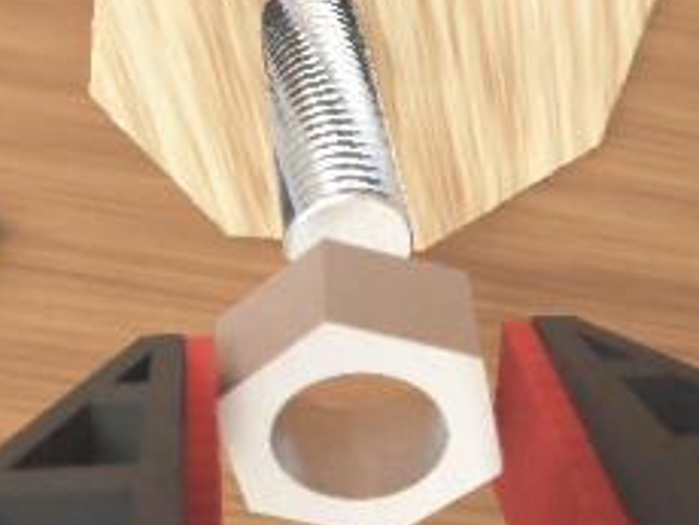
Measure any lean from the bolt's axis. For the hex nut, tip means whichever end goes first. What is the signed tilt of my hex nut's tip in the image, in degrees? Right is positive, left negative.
4°

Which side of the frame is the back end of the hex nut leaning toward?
Left

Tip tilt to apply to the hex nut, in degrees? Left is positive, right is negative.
+4°

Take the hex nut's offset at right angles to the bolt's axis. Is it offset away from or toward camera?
Toward

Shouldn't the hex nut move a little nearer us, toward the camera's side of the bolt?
No

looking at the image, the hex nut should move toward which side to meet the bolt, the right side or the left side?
the right side

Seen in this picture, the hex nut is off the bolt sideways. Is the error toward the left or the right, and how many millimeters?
Toward the left, 1.1 mm

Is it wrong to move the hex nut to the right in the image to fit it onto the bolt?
No

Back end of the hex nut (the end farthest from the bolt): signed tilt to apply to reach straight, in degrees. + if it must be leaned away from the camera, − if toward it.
2°
